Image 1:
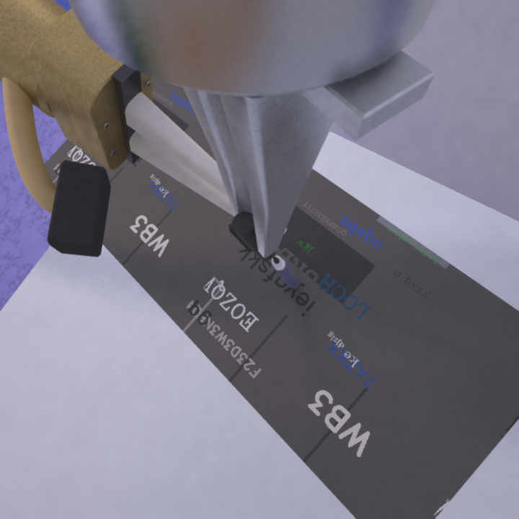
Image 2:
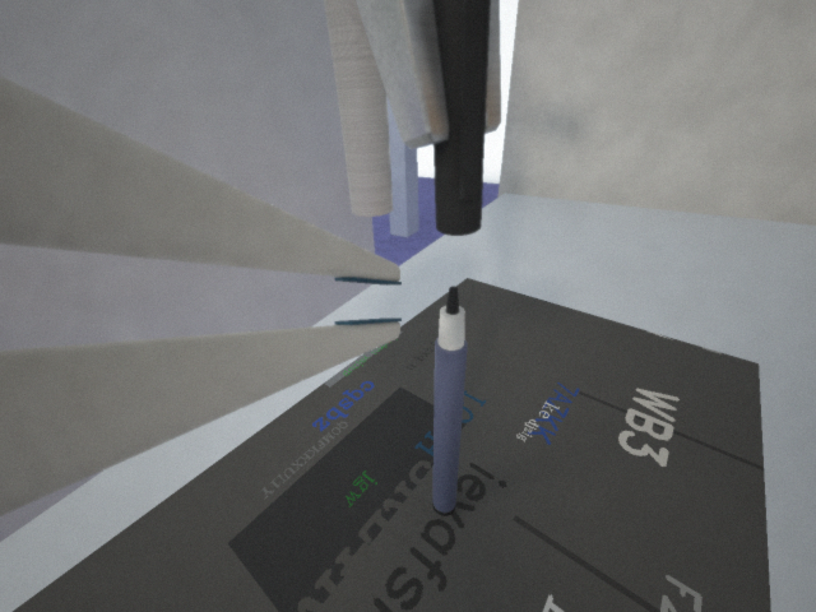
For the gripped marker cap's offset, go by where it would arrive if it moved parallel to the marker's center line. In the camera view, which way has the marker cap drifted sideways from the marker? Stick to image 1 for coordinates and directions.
To the left
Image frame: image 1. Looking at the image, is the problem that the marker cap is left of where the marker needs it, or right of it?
It's left of it.
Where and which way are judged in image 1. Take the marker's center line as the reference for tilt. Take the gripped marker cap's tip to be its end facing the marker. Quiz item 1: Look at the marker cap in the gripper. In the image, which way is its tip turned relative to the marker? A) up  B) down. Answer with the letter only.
B
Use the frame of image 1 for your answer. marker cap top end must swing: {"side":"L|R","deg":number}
{"side":"R","deg":2}
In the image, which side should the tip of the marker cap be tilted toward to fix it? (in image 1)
Left
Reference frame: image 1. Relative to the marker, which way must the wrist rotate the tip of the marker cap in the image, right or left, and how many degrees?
Left, 2 degrees
